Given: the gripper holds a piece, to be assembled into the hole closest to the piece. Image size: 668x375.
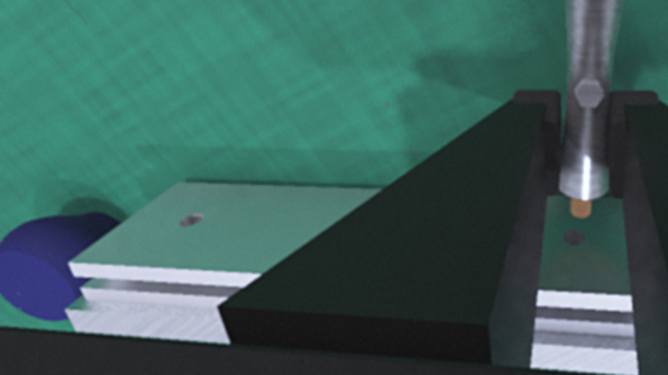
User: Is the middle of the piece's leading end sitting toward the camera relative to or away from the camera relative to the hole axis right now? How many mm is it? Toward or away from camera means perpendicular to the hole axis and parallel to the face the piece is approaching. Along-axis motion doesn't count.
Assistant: away, 0.5 mm

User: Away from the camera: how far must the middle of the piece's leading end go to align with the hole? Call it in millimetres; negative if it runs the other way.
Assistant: -0.5

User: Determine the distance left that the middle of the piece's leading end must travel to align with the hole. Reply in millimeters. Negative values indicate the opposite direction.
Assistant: 1.5

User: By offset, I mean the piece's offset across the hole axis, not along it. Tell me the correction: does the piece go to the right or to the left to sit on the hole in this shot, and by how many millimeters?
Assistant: To the left, 1.5 millimeters

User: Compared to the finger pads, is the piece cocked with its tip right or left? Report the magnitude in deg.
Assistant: left, 3°

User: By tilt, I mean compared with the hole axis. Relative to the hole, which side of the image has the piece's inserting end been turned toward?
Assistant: Left

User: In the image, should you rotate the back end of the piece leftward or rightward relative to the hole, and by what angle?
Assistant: Leftward, 3°
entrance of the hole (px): (574, 237)
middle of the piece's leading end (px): (580, 211)
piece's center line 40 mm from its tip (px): (591, 42)
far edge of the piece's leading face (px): (580, 205)
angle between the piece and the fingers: 90°

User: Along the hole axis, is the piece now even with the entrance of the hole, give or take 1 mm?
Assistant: no
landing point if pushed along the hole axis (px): (580, 235)
